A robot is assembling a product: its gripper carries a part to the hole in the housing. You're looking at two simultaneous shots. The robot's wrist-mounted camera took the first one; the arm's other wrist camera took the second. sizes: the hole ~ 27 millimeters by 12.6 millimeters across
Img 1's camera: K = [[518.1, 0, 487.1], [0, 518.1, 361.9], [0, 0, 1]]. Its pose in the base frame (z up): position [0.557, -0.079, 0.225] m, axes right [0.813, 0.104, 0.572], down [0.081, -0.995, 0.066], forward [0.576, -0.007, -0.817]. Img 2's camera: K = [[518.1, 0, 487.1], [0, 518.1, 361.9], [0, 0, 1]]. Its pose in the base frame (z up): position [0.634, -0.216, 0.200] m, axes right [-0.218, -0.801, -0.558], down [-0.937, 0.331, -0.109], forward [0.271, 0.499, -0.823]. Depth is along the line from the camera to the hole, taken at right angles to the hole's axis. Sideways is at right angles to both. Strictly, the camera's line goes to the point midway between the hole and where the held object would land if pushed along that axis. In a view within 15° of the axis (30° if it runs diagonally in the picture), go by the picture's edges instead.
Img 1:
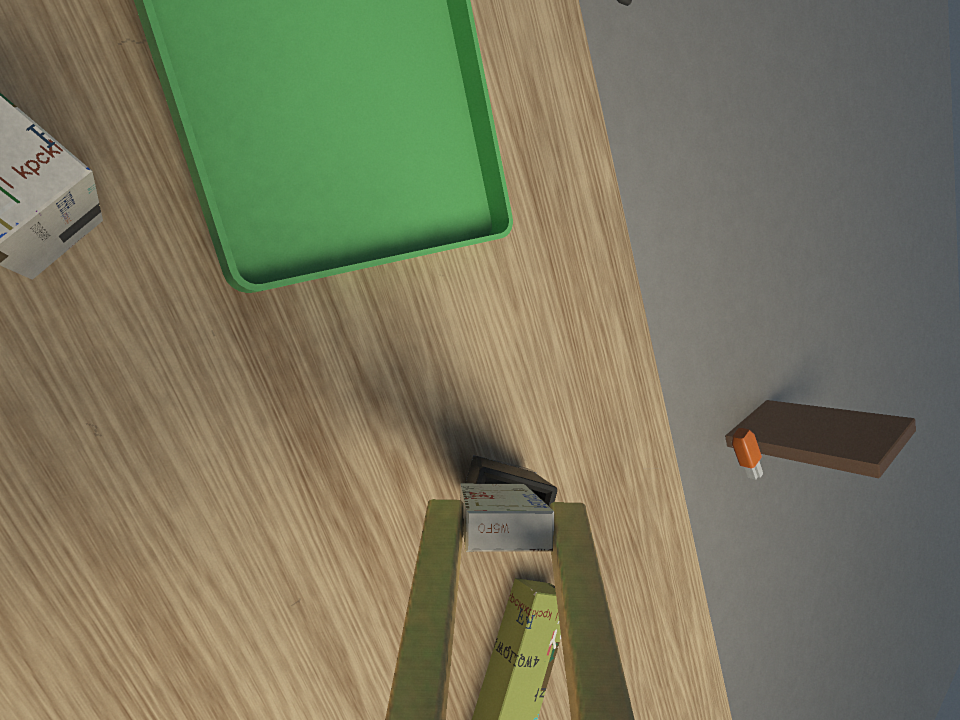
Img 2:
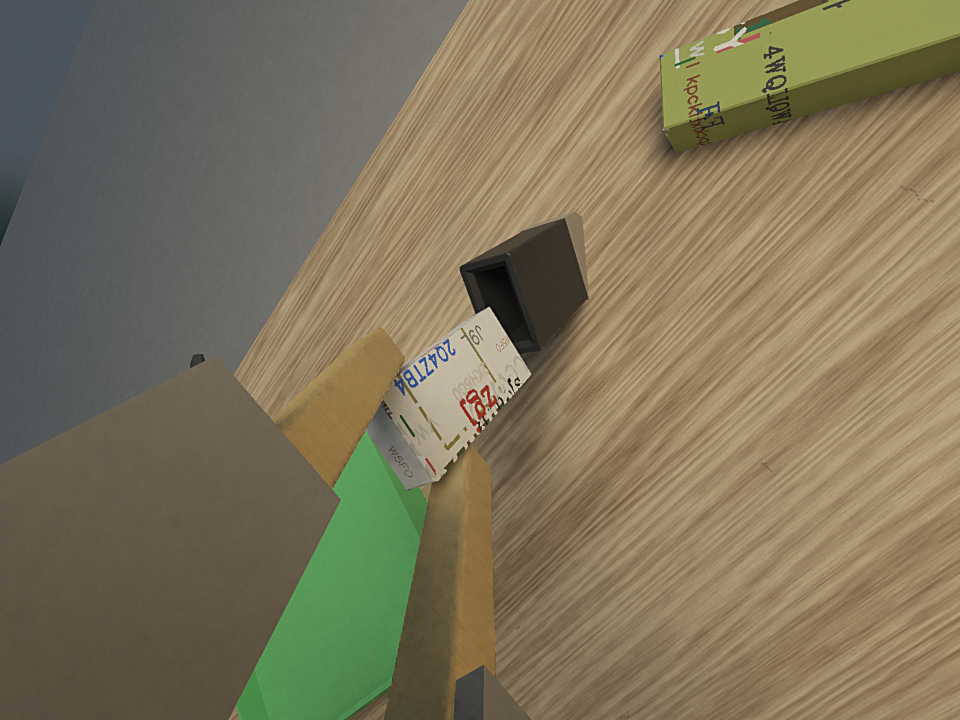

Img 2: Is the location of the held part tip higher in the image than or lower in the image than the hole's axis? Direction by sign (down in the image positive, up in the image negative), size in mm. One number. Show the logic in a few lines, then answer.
Leading end at [498, 346], hole at [499, 308]
Gap along the axis ≈ 9.2 mm
Pushed straight in, it lands at [509, 336]
Its miss has a component of 27.6 px down in the image
Scale that way ≈ 2.92 px/mm
Offset = 27.6 / 2.92 = 9.5 mm
Answer: +9.5
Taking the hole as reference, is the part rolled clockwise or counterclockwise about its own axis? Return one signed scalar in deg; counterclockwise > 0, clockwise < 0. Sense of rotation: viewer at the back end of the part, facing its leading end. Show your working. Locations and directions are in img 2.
Across its leading end, its midline runs from [478, 315] to [517, 377]
Matched to the hole, that would run from [486, 312] to [510, 379]
So it's rolled about 15° counterclockwise
Answer: +15
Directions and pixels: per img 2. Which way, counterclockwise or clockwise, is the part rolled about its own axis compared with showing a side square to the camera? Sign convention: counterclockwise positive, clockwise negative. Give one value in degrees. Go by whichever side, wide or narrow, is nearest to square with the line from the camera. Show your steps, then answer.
Across its leading end, its midline runs from [478, 315] to [517, 377]
Square to the camera, that would run from [473, 319] to [523, 374]
So it's rolled about 13° clockwise
Answer: -13
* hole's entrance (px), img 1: [513, 500]
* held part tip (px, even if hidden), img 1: [492, 498]
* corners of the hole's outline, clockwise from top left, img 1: [487, 477], [547, 494], [539, 523], [478, 506]
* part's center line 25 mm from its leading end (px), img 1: [498, 509]
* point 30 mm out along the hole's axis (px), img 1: [524, 514]
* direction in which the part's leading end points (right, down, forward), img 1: [-0.08, 0.09, 0.99]
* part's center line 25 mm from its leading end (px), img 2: [461, 380]
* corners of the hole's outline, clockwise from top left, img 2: [471, 275], [502, 266], [527, 341], [496, 347]
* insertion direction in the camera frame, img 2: [0.45, -0.42, 0.79]
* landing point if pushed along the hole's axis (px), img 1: [490, 494]
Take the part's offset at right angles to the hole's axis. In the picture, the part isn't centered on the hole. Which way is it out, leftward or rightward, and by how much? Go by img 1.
Leftward, 10.0 mm
